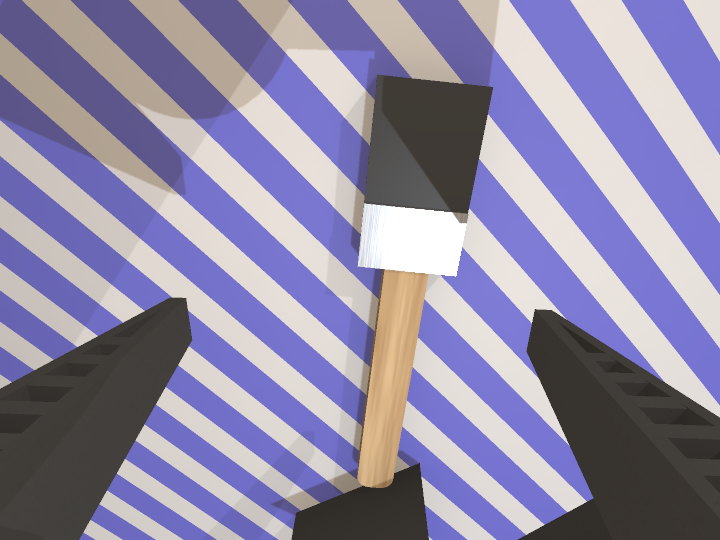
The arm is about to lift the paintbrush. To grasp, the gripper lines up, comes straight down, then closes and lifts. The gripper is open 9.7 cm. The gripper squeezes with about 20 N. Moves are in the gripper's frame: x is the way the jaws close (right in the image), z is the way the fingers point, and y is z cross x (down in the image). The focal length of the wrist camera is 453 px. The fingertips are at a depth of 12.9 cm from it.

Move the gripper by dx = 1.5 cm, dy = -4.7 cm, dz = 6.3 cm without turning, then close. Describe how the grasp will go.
It's held firmly, and lifts cleanly.
